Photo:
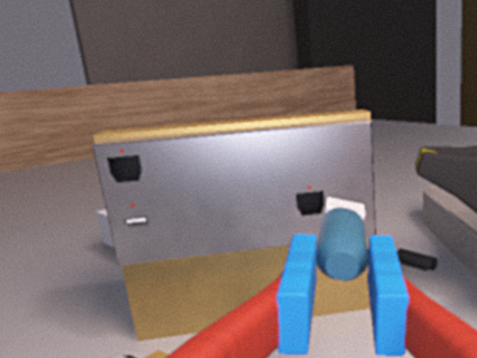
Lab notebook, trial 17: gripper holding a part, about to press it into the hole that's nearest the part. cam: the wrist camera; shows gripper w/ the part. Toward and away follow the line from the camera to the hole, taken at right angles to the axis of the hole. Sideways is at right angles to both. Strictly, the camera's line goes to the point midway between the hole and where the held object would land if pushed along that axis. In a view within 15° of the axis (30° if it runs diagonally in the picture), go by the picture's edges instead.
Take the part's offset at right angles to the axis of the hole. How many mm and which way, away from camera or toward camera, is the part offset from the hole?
9 mm toward the camera.

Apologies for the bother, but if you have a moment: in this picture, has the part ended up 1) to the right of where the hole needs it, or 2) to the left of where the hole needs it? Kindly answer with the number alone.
1

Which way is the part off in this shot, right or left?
It's off to the right.

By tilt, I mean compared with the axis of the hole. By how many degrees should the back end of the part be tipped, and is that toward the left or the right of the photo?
10°, toward the right.

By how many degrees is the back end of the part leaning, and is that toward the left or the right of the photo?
10°, toward the left.

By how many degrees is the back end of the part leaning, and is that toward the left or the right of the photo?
10°, toward the left.

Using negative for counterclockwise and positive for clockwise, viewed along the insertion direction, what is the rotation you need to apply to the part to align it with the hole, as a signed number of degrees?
-15°

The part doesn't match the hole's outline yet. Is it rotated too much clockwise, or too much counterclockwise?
It's rotated too much clockwise.
